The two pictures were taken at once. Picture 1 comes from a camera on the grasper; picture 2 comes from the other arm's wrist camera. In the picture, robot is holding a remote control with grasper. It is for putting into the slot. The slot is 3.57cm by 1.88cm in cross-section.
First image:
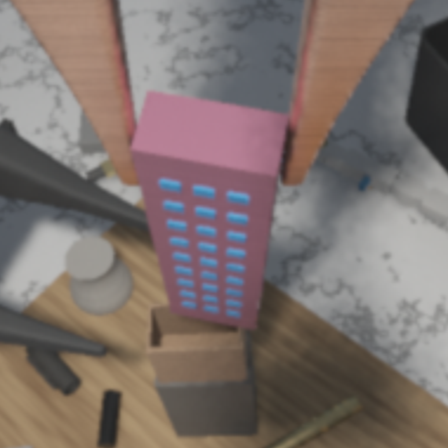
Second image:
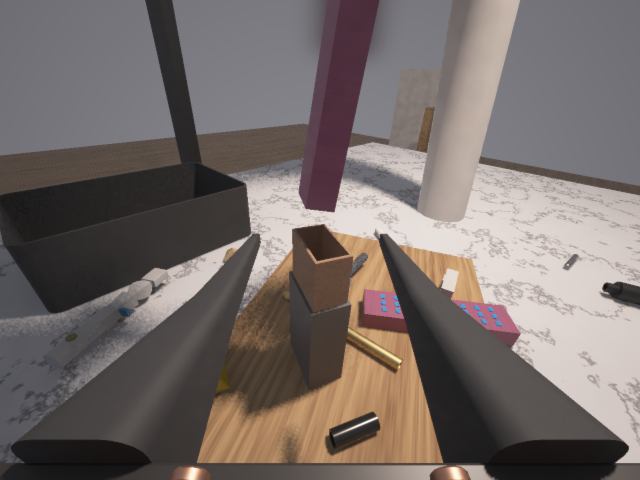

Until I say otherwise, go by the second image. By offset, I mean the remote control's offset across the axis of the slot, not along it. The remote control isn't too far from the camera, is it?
Yes, it is.
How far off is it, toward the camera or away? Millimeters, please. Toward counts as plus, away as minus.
-10.0 mm
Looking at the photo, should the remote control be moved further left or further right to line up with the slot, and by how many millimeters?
Further right, 4.2 mm
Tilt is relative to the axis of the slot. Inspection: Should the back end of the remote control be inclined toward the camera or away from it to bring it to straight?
The back end should be inclined 8° toward the camera.
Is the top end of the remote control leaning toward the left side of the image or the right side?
Right side
